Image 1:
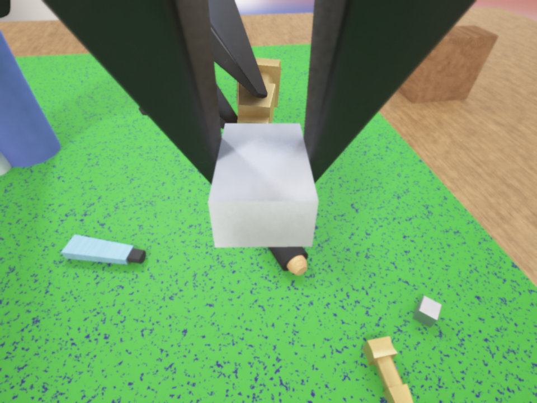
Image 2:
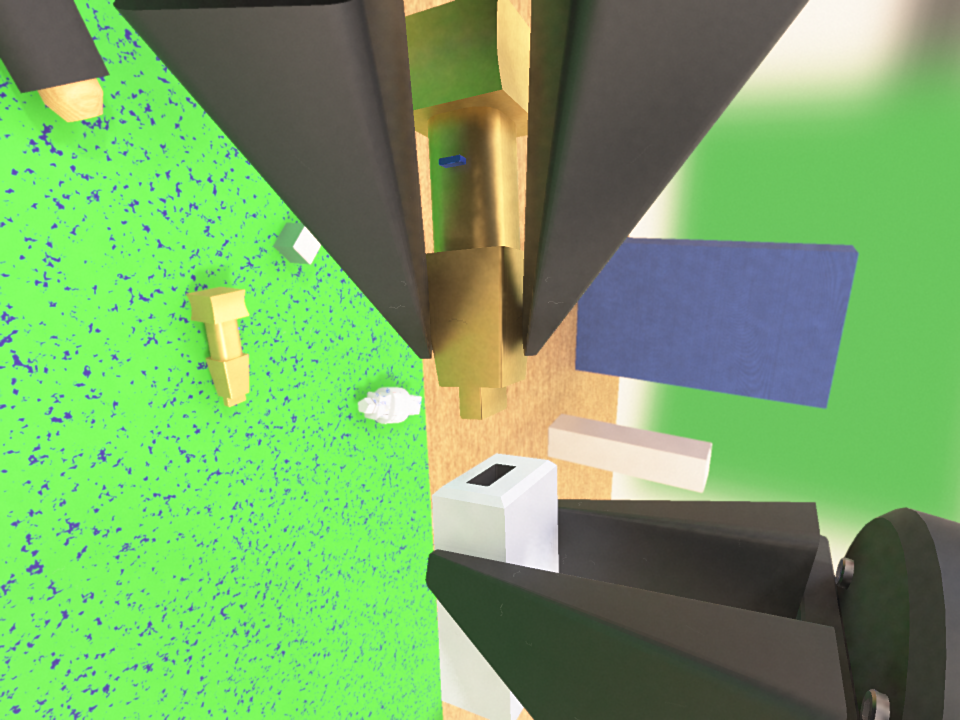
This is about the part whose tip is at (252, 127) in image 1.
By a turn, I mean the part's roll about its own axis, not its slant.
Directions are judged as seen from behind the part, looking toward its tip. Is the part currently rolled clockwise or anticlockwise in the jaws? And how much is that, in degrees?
clockwise, 25°
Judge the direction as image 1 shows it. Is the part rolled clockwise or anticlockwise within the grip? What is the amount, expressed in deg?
anticlockwise, 25°
